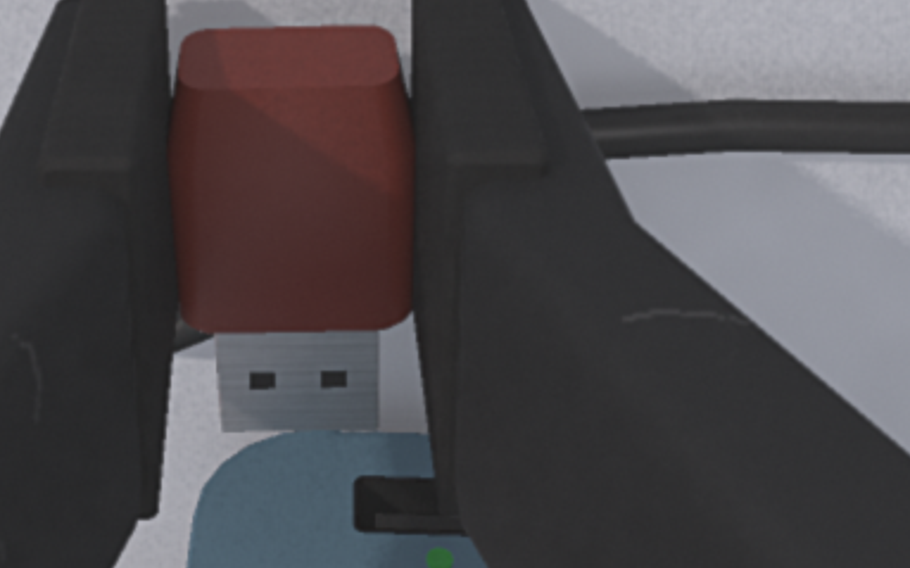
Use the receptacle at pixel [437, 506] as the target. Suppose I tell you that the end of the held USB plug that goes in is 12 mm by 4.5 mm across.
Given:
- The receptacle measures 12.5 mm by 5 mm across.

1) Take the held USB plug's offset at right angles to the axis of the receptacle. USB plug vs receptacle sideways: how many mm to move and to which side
11 mm, right
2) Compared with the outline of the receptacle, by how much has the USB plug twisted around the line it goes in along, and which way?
Anticlockwise, 3.5°.
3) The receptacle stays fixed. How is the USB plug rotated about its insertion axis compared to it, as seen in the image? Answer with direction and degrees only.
counterclockwise 3.5 degrees
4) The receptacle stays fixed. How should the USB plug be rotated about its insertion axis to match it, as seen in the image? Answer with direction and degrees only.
clockwise 3.5 degrees
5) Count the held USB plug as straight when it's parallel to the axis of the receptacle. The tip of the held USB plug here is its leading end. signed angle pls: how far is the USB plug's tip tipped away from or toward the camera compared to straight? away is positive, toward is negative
+2.7°
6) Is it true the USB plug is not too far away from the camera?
No
